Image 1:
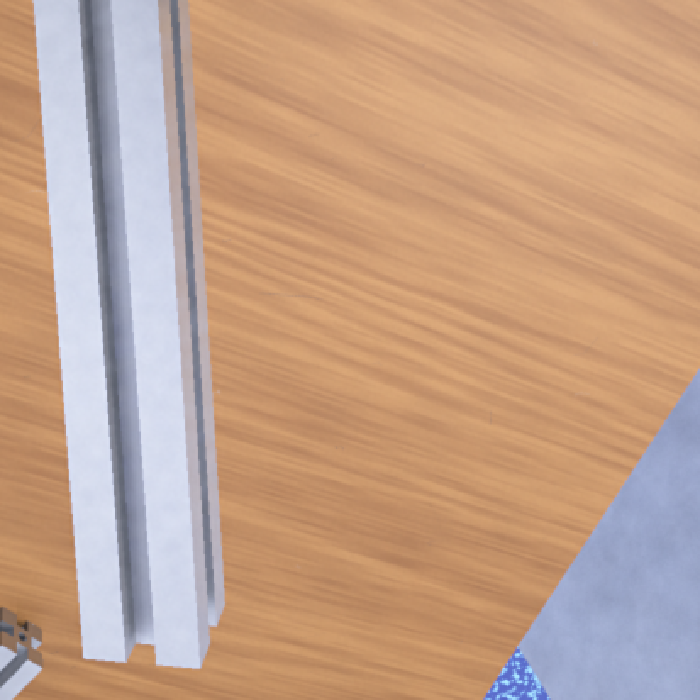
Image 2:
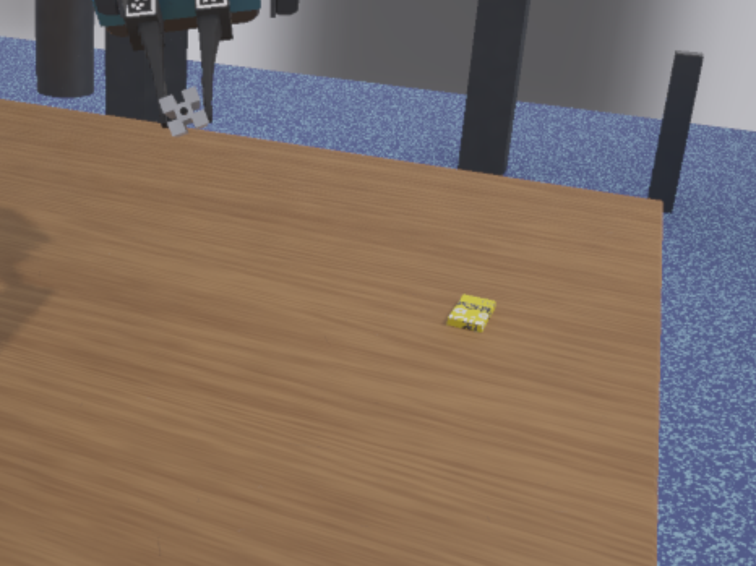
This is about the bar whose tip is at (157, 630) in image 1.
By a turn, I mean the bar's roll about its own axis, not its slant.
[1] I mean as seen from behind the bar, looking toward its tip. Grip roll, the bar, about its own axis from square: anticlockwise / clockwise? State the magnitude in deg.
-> 14° clockwise
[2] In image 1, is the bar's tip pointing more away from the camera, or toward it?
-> away
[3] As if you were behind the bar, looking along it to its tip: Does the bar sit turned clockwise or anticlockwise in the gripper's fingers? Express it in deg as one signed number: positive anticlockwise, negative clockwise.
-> -14
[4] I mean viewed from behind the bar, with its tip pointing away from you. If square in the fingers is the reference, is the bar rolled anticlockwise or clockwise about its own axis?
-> clockwise
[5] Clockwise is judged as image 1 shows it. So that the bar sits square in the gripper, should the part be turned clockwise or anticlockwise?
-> anticlockwise
